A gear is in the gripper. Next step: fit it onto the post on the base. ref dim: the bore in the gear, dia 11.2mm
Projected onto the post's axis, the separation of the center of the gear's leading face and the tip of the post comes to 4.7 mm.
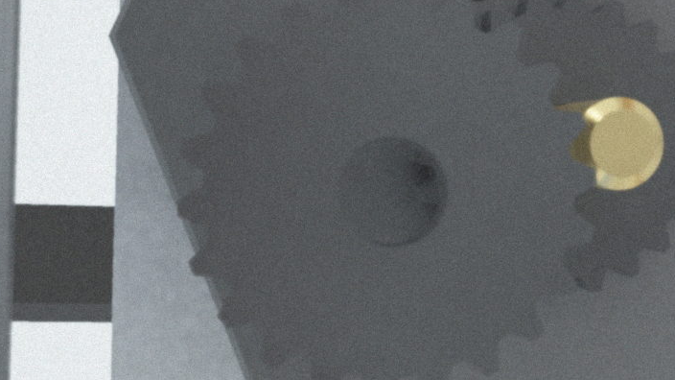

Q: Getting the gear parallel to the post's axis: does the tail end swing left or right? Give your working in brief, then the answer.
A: Leading end at (388, 191)
10 mm back along its center line: (395, 192)
If it were straight, that would be at (398, 196)
The difference has a component of 2.8 px left
At about 10.1 px/mm, that's 2.8 / 10.1 = 0.3 mm
Its tail end leans asin(0.3 / 10) = 2° that way, so its leading end points right
Answer: Right

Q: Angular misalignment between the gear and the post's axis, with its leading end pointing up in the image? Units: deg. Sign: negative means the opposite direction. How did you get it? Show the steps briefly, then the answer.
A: Leading end at (388, 191)
10 mm back along its center line: (395, 192)
If it were straight, that would be at (398, 196)
The difference has a component of 4.2 px up in the image
At about 10.12 px/mm, that's 4.2 / 10.12 = 0.4 mm
Its tail end leans asin(0.4 / 10) = 2° that way, so its leading end points down in the image
Answer: -2

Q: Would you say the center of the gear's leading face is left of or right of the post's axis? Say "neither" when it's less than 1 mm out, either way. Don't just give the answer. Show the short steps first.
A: Leading end at (388, 191), post at (623, 143)
Gap along the axis ≈ 4.7 mm
Pushed straight on, it lands at (384, 190)
Its miss has a component of 239.0 px left
Scale that way ≈ 8.56 px/mm
Offset = 239.0 / 8.56 = 27.9 mm
Answer: Left

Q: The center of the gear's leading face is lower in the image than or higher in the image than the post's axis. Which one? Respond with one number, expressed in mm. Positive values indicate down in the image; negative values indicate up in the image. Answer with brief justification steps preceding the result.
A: Leading end at (388, 191), post at (623, 143)
Gap along the axis ≈ 4.7 mm
Pushed straight on, it lands at (384, 190)
Its miss has a component of 45.4 px down in the image
Scale that way ≈ 8.75 px/mm
Offset = 45.4 / 8.75 = 5.2 mm
Answer: 5.2

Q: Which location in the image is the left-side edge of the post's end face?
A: (590, 143)

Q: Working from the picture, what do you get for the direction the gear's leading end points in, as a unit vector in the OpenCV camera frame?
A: [-0.16, -0.01, 0.99]
